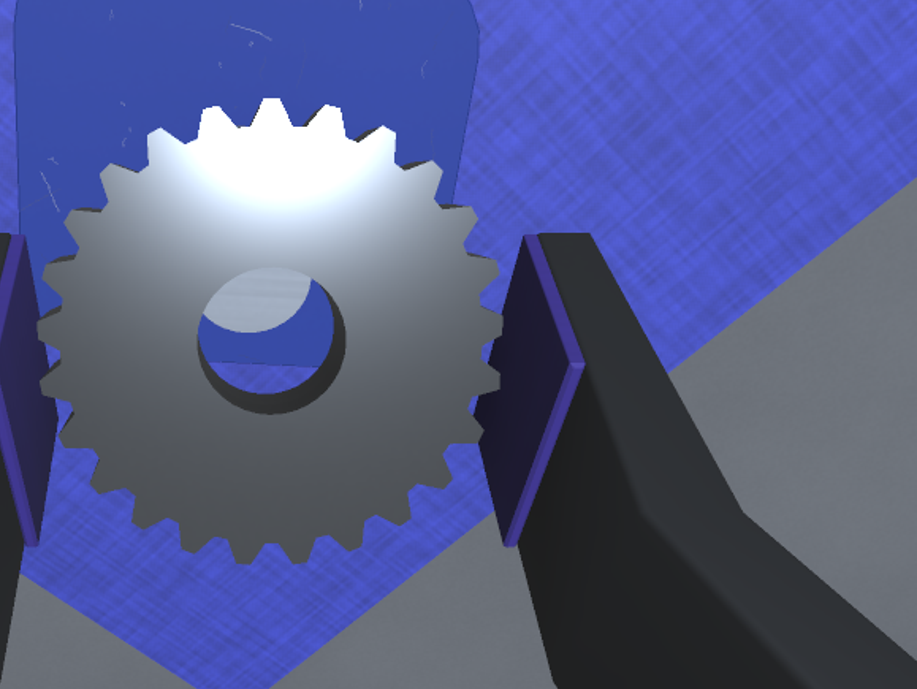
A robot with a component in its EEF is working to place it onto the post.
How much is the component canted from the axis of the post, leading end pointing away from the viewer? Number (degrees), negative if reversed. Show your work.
If it were straight, the component would be seen about 26° from end-on
It's seen about 9° from end-on
Its tail end leans 26 - 9 = 17° toward the viewer, so its leading end points away from the viewer
Answer: 17
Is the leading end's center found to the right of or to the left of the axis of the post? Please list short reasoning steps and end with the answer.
Leading end at (265, 327), post at (249, 277)
Gap along the axis ≈ 9.0 mm
Pushed straight on, it lands at (261, 291)
Its miss has a component of 10.2 px to the right
Scale that way ≈ 9.3 px/mm
Offset = 10.2 / 9.3 = 1.1 mm
Answer: right
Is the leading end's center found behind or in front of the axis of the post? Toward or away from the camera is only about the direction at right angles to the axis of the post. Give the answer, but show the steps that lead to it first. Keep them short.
Leading end at (265, 327), post at (249, 277)
Gap along the axis ≈ 9.0 mm
Pushed straight on, it lands at (261, 291)
Its miss has a component of 15.0 px away from the viewer
Scale that way ≈ 8.54 px/mm
Offset = 15.0 / 8.54 = 1.8 mm
Answer: behind
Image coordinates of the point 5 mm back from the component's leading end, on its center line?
(269, 335)
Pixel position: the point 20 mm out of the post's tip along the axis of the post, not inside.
(258, 364)
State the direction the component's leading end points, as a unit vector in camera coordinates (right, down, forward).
[-0.02, -0.17, 0.99]
